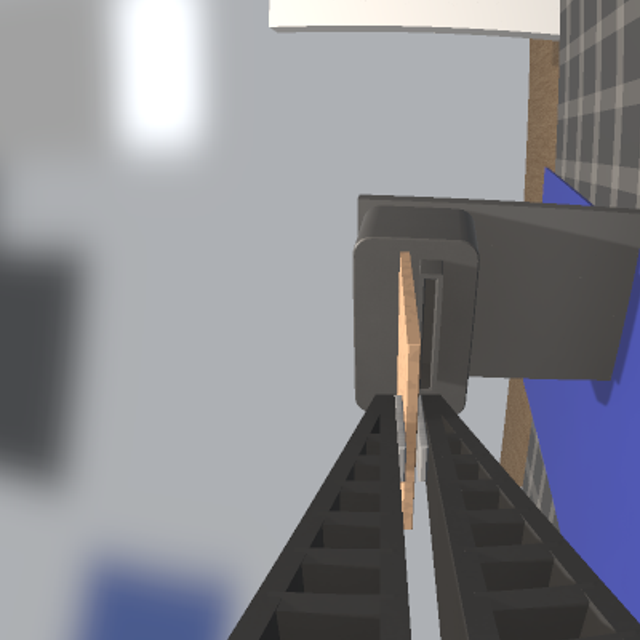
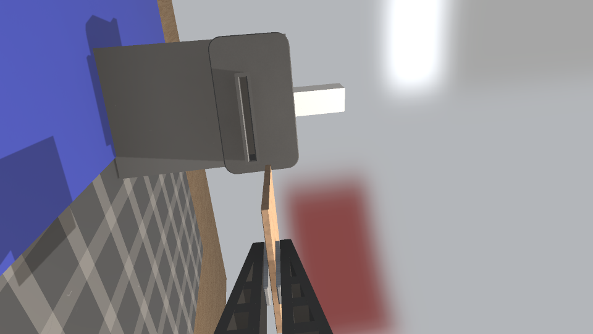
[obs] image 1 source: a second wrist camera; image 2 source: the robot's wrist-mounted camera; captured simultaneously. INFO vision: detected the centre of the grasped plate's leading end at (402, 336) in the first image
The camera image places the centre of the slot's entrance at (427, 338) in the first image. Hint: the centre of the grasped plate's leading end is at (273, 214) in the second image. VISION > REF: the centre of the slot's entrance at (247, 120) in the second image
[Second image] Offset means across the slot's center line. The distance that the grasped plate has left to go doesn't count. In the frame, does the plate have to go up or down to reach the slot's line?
It has to go up in the frame.
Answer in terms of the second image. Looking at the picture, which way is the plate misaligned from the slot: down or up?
Down
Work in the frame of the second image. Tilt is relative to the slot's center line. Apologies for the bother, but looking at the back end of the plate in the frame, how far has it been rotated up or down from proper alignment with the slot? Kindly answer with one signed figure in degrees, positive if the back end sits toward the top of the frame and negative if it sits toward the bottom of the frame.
-4°
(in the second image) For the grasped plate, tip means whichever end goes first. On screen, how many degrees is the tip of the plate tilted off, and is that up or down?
4°, up
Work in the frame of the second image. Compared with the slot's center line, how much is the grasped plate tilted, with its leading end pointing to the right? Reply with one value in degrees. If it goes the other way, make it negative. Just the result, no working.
5
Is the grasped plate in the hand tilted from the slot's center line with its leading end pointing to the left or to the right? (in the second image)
Right
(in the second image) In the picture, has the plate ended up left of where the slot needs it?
No
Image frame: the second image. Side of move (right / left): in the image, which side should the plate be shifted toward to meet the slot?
Left
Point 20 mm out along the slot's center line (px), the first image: (426, 367)
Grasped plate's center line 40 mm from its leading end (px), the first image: (409, 427)
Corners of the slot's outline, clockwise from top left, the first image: (425, 280), (436, 280), (429, 389), (420, 389)
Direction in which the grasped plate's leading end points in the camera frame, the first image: [0.00, -0.38, 0.92]
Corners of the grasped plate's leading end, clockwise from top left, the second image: (265, 164), (270, 164), (281, 259), (276, 260)
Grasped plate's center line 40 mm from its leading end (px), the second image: (273, 263)
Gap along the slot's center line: 60.1 mm
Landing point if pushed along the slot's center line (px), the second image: (266, 179)
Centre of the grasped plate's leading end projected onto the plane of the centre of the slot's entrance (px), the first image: (412, 247)
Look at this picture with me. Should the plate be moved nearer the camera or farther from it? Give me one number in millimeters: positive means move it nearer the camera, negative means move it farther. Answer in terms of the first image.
-37.4 mm
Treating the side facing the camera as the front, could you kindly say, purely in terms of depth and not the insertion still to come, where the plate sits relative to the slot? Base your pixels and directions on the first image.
In front of it
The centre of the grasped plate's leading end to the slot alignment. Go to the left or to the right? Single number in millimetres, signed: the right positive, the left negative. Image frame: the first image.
7.9
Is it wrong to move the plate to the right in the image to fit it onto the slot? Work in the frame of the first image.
No
